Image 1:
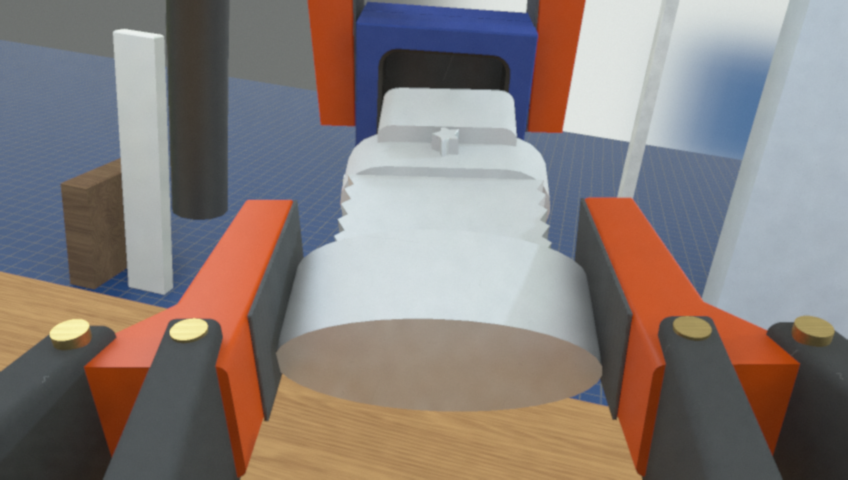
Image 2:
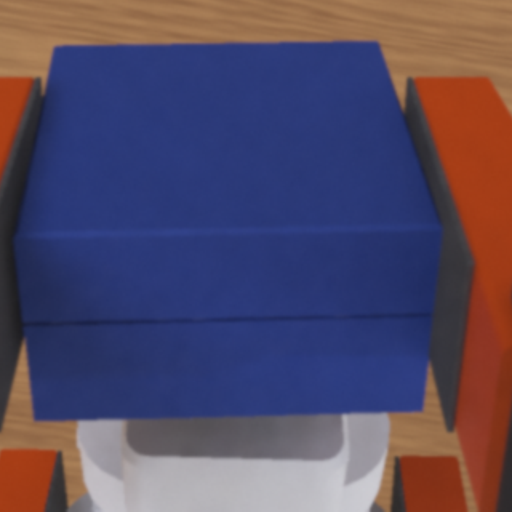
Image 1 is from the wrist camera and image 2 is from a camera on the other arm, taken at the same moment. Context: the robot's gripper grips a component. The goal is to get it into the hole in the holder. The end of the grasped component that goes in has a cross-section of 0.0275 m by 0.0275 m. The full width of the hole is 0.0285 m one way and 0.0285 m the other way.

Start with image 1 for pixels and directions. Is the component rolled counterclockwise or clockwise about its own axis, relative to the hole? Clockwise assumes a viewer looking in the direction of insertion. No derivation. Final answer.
Counterclockwise

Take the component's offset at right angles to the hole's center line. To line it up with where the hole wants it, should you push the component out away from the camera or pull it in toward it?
Pull in

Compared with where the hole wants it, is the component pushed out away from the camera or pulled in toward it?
Pushed out

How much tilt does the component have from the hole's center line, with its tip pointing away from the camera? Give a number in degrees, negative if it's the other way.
-13

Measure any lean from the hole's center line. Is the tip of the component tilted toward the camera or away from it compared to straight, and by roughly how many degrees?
Toward the camera, 13°

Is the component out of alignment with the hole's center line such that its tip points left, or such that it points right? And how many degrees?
Right, 1°

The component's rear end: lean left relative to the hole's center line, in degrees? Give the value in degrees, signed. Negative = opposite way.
1

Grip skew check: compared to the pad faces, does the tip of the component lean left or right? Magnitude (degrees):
Right, 2°
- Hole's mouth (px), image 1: [441, 115]
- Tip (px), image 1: [447, 140]
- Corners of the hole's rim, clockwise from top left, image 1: [382, 51], [508, 60], [494, 174], [379, 167]
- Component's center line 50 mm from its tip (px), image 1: [440, 307]
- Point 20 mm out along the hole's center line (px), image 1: [440, 147]
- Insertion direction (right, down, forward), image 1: [0.02, -0.49, 0.87]
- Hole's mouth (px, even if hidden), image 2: [222, 297]
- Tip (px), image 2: [235, 365]
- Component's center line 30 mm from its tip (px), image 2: [230, 487]
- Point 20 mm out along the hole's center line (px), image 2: [222, 420]
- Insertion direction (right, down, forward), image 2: [0.00, -0.87, -0.50]
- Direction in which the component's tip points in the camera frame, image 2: [0.02, -0.73, -0.68]
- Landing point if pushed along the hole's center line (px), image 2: [236, 289]
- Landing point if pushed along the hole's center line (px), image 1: [448, 122]

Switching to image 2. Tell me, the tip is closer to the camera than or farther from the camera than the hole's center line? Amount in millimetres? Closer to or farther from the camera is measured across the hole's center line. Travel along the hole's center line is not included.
Farther, 1.5 mm

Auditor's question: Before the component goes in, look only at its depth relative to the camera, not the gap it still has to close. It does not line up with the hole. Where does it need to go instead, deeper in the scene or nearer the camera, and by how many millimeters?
Nearer the camera, 1.5 mm
